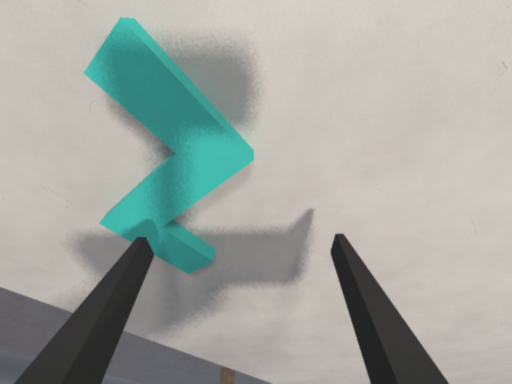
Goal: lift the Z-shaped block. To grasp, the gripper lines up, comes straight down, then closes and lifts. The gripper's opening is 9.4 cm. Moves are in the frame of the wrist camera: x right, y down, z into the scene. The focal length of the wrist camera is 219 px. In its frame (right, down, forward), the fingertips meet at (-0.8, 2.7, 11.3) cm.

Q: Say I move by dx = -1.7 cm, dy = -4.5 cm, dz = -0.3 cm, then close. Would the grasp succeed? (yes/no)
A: yes
